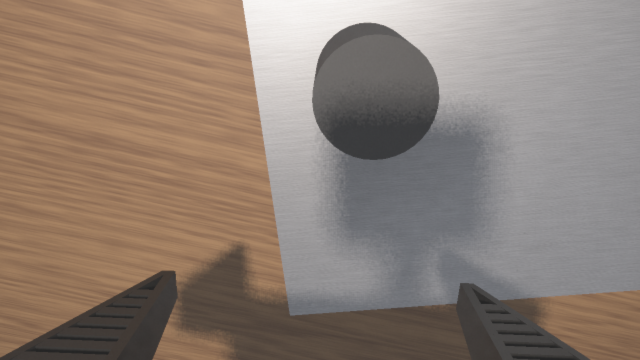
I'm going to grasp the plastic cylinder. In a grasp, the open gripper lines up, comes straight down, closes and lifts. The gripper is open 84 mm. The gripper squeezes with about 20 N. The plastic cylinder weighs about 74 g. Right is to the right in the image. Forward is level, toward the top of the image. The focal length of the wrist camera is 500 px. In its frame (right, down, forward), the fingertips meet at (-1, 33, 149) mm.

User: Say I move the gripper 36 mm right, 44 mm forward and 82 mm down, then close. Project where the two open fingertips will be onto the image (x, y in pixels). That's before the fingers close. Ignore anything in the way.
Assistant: (308, 83) and (510, 91)

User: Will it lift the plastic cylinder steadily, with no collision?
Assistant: Yes

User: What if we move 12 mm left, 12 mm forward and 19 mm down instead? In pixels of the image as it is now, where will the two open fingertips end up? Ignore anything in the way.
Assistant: (152, 219) and (410, 229)

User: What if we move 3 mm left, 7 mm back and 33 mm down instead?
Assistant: (195, 248) and (425, 257)
